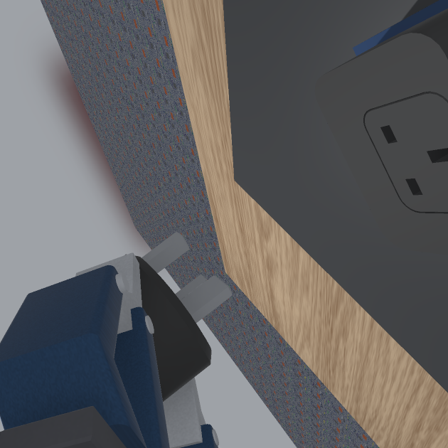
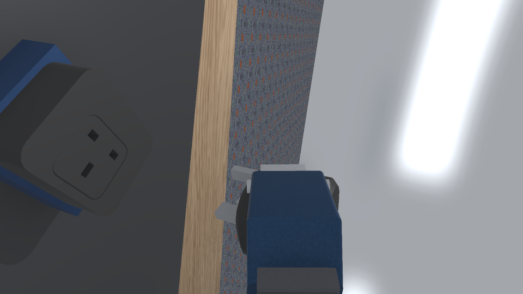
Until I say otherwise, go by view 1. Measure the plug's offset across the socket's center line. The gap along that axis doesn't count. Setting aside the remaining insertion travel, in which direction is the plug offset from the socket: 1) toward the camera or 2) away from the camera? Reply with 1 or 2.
1
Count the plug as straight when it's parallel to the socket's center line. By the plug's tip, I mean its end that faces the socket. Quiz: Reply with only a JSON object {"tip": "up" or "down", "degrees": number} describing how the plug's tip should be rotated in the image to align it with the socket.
{"tip": "down", "degrees": 7.1}
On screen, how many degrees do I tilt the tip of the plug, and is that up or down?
7.1°, down
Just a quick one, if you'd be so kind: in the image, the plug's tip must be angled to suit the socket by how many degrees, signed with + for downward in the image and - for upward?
+7.1°
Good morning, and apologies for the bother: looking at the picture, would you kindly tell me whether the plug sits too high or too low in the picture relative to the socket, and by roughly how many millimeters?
Too high, by 1.8 mm
